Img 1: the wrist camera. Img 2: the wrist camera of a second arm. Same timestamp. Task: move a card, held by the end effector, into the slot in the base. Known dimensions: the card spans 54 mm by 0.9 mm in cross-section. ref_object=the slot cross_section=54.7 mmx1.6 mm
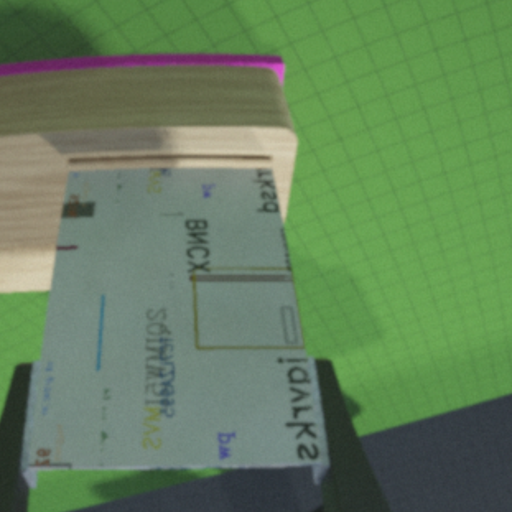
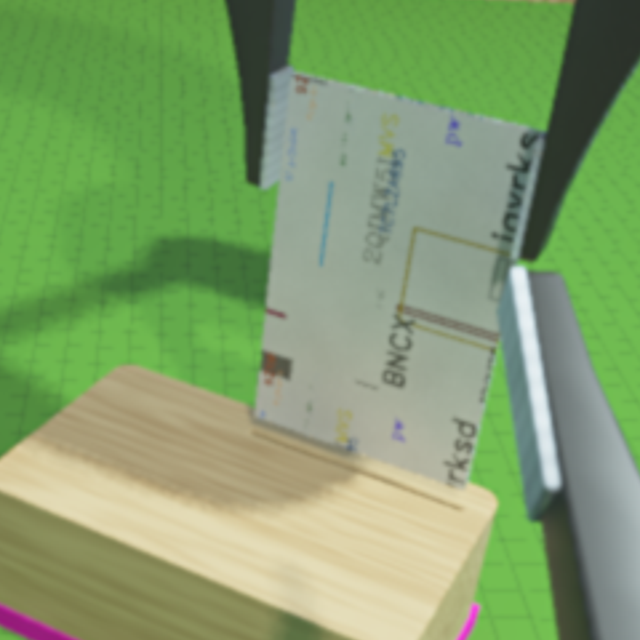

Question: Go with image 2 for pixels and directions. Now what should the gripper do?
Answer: It's lined up and straight, so slide it straight in.
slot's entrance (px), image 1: (169, 158)
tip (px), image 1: (170, 168)
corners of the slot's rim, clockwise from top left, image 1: (70, 159), (267, 156), (267, 161), (71, 164)
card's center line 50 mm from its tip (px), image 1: (172, 312)
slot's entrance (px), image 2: (352, 467)
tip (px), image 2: (356, 452)
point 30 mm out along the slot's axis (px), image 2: (370, 360)
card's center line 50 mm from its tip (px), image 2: (387, 263)
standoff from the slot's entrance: 4.7 mm
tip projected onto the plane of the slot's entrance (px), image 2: (353, 468)
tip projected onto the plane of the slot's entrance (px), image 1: (170, 158)
